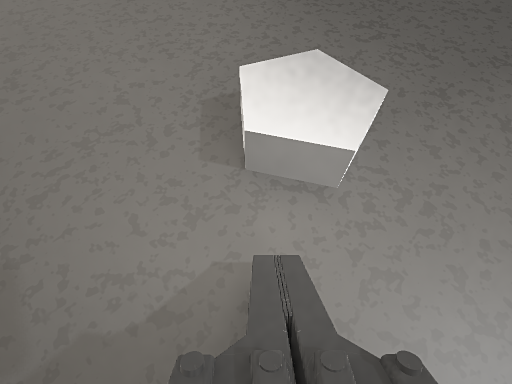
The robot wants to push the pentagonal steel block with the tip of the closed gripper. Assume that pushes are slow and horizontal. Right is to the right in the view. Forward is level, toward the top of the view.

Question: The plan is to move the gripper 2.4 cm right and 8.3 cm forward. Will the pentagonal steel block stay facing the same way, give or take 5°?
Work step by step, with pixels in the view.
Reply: The push goes from (275, 275) to (312, 126).
In the view, it goes mostly up.
The center of mass is at (303, 114).
The push's line passes right of the center of mass.
Pushing up, right of the center of mass, turns it counterclockwise.
Answer: No

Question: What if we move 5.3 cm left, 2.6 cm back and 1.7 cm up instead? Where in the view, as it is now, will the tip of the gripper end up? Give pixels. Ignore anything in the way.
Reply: (95, 352)

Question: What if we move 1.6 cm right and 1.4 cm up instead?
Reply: (326, 264)

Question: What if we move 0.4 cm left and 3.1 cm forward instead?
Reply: (263, 205)
